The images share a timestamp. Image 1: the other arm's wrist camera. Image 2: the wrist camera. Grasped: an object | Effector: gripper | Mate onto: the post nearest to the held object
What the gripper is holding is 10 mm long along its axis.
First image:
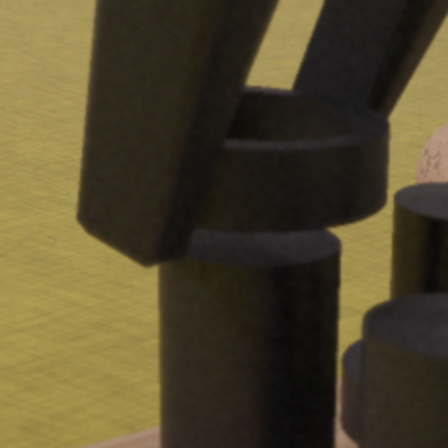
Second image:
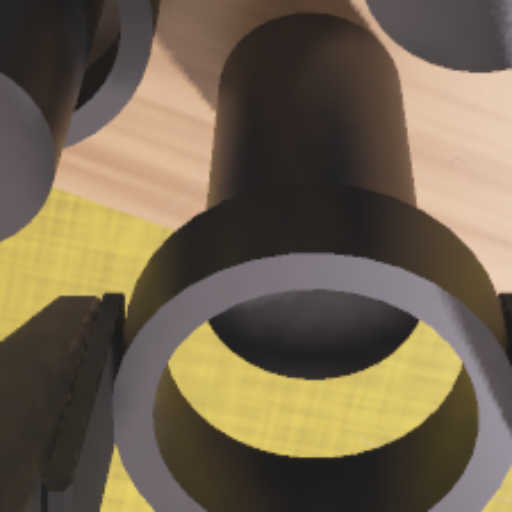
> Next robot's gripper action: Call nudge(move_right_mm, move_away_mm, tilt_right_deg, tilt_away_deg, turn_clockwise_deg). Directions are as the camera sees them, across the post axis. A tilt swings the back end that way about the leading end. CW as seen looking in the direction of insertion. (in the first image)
nudge(1.0, -0.5, 0, 0, 0)
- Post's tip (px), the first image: (251, 239)
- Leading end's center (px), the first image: (242, 192)
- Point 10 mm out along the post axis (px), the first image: (251, 159)
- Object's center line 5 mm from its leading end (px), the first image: (243, 152)
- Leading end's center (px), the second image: (314, 340)
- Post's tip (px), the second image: (312, 288)
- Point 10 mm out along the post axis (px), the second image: (313, 365)
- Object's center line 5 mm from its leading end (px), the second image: (314, 381)
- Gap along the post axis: 0.57 cm
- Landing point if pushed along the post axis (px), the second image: (313, 298)
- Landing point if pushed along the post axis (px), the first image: (242, 237)
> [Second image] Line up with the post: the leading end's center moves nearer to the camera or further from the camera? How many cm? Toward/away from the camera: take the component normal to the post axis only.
0.11 cm nearer
